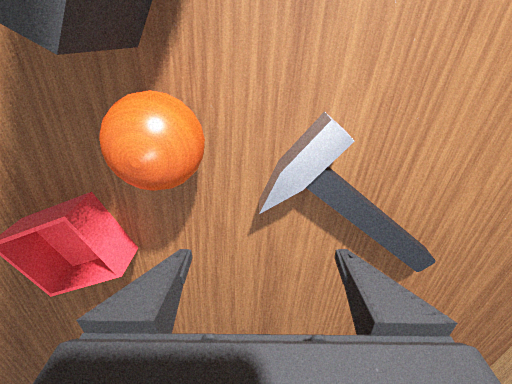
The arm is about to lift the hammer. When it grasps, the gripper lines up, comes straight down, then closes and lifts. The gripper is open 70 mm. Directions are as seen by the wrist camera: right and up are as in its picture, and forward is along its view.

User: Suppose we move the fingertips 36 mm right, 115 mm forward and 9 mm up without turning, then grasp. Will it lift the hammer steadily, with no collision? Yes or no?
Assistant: No

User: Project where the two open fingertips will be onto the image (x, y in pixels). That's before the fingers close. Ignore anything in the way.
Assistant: (260, 214) and (335, 214)

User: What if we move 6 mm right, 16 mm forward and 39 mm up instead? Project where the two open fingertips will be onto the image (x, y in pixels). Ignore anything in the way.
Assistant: (209, 176) and (336, 175)

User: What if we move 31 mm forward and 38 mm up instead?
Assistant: (204, 180) and (319, 179)
